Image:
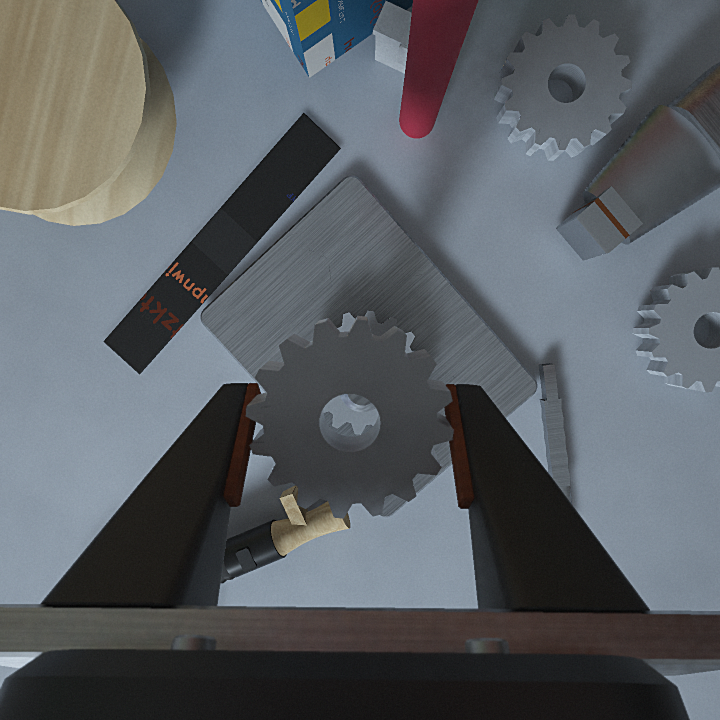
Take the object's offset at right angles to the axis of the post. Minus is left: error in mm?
-2 mm

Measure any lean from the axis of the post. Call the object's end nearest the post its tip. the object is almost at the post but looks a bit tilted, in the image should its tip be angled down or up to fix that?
its tip should be angled down.

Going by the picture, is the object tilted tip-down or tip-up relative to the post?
tip-up

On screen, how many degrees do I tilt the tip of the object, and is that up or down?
6°, down

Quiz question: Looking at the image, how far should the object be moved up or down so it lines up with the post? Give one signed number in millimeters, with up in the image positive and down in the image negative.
+3 mm

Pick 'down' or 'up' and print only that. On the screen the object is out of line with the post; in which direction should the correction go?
up
